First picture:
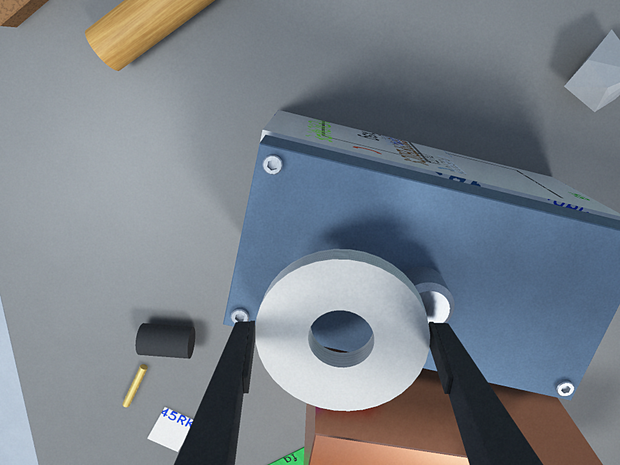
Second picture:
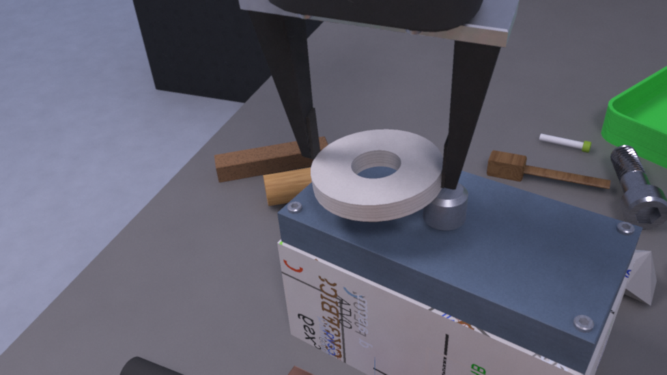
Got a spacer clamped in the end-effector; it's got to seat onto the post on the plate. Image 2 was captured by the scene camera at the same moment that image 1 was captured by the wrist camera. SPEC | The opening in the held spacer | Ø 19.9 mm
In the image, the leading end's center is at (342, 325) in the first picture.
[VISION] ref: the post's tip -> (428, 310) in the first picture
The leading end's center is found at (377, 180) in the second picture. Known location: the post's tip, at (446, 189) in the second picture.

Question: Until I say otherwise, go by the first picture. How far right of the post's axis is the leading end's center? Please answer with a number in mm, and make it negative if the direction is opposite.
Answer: -27.4
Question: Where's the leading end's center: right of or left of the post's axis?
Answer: left
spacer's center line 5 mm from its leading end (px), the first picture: (341, 334)
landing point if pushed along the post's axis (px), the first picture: (341, 322)
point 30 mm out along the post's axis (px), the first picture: (451, 367)
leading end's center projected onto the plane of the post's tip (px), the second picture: (377, 184)
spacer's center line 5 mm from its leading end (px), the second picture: (376, 170)
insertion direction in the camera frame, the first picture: [0.02, -0.34, 0.94]
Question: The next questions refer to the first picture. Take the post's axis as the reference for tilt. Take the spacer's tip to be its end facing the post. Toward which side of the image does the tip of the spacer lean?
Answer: Right
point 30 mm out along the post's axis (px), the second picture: (451, 124)
